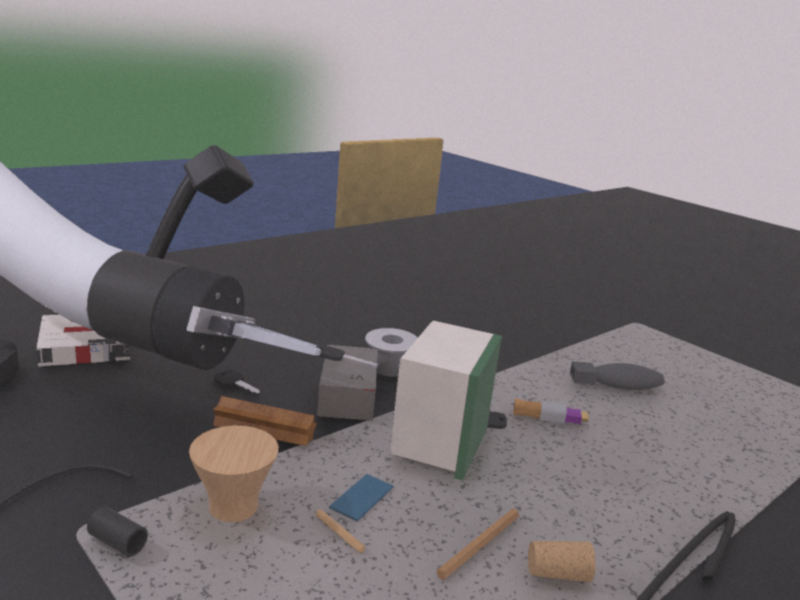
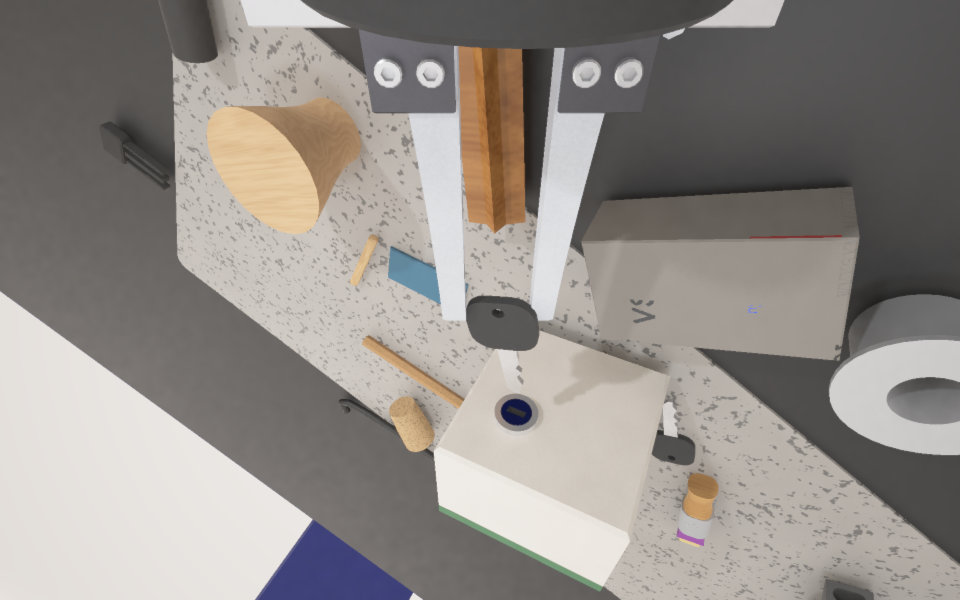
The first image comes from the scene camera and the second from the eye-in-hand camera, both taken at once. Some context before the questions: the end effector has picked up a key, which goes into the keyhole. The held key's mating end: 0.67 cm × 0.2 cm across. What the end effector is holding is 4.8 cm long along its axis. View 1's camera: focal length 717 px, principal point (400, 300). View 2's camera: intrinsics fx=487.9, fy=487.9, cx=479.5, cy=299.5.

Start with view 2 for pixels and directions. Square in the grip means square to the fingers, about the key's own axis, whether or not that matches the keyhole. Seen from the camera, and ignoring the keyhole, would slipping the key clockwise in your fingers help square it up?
No

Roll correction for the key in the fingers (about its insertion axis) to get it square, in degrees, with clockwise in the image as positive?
-15°

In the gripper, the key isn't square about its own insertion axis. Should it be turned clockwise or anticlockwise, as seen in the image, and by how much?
anticlockwise, 15°

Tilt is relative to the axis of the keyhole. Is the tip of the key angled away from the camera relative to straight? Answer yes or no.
yes

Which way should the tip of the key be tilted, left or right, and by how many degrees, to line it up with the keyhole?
Left, 11 degrees

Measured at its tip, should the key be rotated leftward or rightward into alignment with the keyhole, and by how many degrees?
Leftward, 11°

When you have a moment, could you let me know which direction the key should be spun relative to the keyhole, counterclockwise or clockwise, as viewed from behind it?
Clockwise

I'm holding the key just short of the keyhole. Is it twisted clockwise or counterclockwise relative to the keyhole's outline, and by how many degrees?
Counterclockwise, 10 degrees.

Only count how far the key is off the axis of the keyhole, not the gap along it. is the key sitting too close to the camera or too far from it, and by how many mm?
too close to the camera, 4.4 mm
